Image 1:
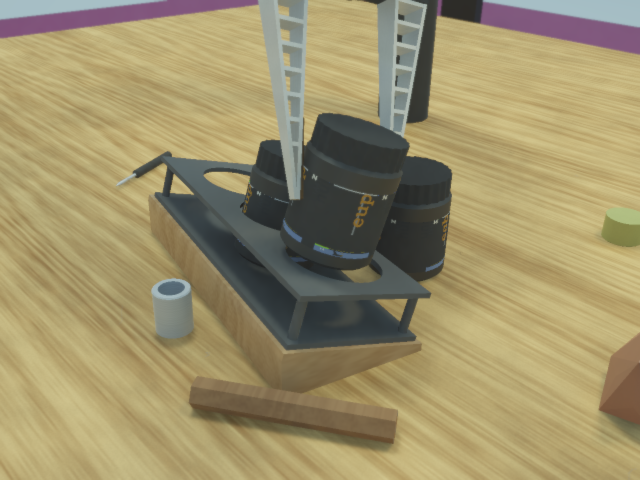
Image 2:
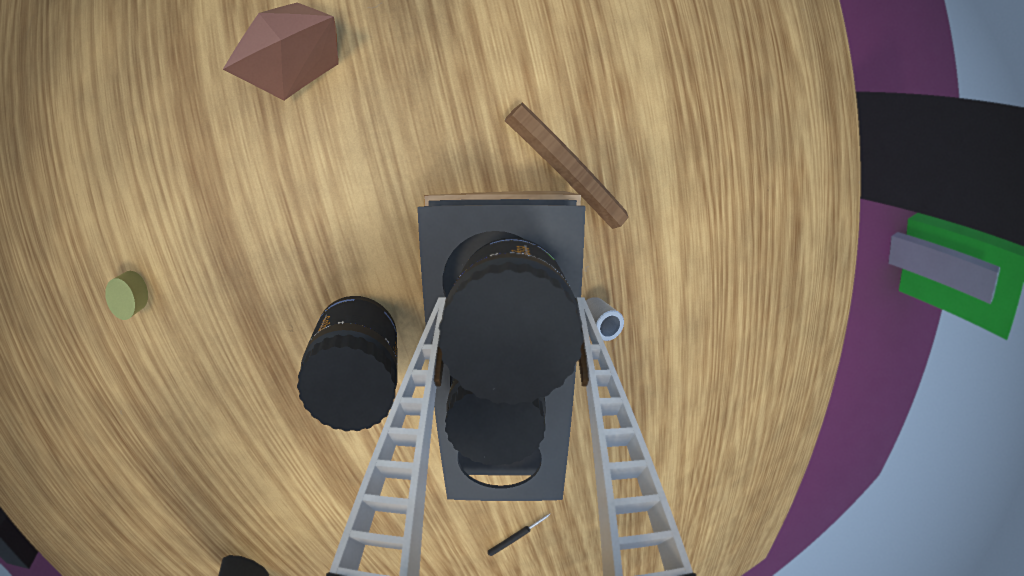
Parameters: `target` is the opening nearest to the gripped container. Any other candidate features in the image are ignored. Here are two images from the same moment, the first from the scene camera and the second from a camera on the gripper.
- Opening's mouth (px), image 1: [334, 259]
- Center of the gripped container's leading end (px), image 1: [324, 248]
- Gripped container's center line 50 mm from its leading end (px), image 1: [355, 156]
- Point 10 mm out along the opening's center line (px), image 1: [339, 241]
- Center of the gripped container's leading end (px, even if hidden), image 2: [511, 288]
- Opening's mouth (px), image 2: [495, 284]
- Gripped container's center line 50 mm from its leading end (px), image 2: [511, 327]
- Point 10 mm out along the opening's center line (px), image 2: [494, 291]
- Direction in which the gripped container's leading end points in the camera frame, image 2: [0.00, -0.26, 0.97]
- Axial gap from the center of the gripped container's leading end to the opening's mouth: 6.0 mm
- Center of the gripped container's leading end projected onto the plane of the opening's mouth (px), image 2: [511, 284]
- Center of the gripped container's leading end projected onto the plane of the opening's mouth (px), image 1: [321, 259]
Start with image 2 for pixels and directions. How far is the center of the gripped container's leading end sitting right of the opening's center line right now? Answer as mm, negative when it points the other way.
7.6
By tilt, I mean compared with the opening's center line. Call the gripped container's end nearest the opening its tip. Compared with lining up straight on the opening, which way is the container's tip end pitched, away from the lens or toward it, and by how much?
Away from the lens, 4°
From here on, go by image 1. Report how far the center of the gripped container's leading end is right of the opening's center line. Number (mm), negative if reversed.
-6.1
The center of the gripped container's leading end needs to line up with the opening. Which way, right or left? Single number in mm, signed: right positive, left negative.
6.1
